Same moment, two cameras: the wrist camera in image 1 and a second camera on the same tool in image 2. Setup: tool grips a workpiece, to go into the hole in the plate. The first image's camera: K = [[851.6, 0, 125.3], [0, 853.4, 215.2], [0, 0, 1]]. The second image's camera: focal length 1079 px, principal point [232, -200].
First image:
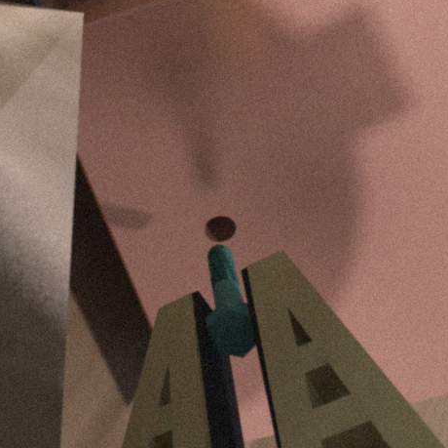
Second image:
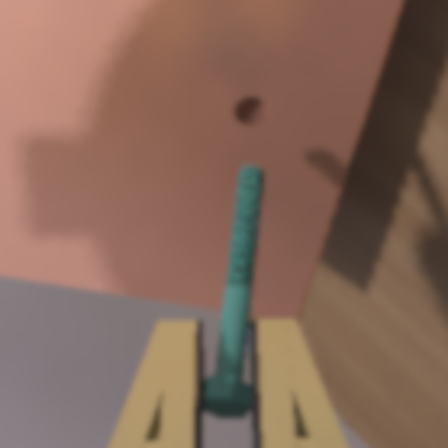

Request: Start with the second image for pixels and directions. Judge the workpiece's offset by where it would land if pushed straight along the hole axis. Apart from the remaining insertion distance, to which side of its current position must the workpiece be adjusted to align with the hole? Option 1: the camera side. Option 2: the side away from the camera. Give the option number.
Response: 1

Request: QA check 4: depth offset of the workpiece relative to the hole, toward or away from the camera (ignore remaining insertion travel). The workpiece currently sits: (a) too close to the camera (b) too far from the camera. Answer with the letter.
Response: b

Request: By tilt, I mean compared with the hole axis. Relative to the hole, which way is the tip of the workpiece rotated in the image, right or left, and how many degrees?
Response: Right, 8 degrees

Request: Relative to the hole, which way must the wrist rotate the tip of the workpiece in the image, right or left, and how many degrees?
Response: Left, 8 degrees

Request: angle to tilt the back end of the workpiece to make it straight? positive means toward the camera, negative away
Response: +20°

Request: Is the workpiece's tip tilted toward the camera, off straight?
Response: Yes.
